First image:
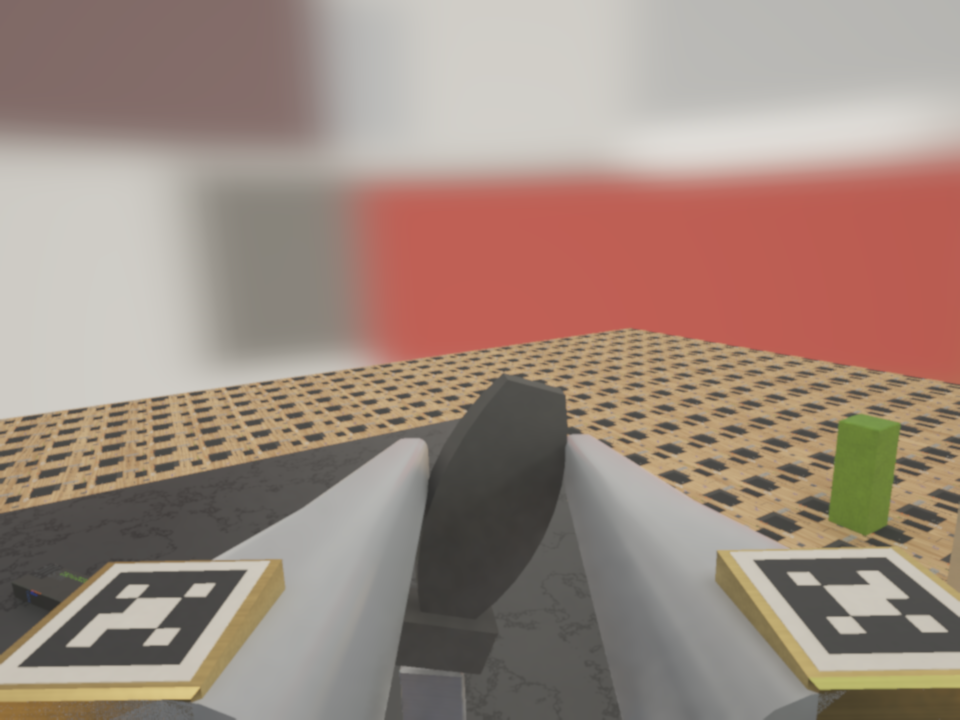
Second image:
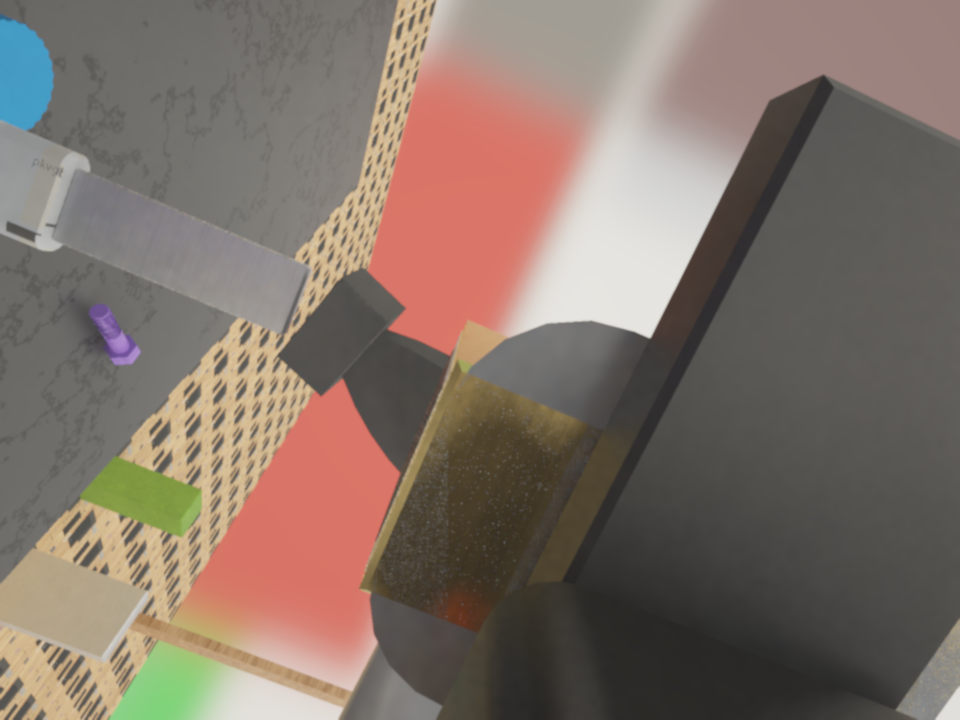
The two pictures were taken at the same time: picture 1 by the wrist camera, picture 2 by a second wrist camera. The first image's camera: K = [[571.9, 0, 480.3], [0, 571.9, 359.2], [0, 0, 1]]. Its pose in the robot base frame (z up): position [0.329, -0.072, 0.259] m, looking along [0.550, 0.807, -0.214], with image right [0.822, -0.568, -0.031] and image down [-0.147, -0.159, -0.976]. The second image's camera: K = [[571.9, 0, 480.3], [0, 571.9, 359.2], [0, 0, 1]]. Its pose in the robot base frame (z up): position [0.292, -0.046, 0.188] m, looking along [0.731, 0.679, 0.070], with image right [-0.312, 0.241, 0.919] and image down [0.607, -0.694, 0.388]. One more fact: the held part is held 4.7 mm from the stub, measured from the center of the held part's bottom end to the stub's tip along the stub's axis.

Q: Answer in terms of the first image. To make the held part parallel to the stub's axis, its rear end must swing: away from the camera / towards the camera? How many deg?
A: away, 6°
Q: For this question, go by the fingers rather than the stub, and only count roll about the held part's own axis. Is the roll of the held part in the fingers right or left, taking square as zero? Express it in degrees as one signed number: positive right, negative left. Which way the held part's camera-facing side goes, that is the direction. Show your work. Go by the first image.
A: Across its leading end, its midline runs from (382, 645) to (477, 656)
Square in the fingers, that would run from (382, 637) to (478, 664)
So it's rolled about 12° right
So: 12
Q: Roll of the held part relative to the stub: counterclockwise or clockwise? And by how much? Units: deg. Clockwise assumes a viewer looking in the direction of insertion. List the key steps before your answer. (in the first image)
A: Across its leading end, its midline runs from (382, 645) to (477, 656)
Matched to the stub, that would run from (384, 632) to (477, 669)
So it's rolled about 19° counterclockwise
So: counterclockwise, 19°
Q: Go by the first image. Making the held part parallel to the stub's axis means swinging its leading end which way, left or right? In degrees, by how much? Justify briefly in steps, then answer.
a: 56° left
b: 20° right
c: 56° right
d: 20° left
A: Leading end at (430, 651)
50 mm back along its center line: (500, 472)
If it were straight, that would be at (419, 455)
The difference has a component of 78.0 px right
At about 4.53 px/mm, that's 78.0 / 4.53 = 17.2 mm
Its rear end leans asin(17.2 / 50) = 20° that way, so its leading end points left
So: b
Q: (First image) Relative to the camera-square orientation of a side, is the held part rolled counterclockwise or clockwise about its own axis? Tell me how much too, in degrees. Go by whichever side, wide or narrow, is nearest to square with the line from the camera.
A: counterclockwise, 23°
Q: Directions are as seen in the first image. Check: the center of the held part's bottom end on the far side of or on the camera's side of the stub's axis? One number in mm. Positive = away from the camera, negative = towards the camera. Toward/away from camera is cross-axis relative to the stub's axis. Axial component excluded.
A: 0.0
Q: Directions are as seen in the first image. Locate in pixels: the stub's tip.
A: (431, 667)
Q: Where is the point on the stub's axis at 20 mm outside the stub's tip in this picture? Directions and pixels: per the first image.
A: (427, 594)
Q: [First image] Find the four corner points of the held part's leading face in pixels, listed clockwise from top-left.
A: (381, 626), (473, 638), (481, 675), (382, 665)
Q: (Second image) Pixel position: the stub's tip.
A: (299, 301)
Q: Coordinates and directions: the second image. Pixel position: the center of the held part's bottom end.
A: (319, 311)
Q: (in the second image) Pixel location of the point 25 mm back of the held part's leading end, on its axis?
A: (406, 392)
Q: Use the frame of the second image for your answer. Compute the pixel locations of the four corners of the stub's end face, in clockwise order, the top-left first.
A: (310, 269), (312, 270), (287, 333), (285, 333)
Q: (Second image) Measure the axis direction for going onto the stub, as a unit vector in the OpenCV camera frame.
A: [-0.92, -0.39, -0.07]
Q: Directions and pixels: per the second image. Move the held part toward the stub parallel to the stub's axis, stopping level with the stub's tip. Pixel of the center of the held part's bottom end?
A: (298, 302)
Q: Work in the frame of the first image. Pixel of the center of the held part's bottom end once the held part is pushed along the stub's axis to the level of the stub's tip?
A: (431, 667)
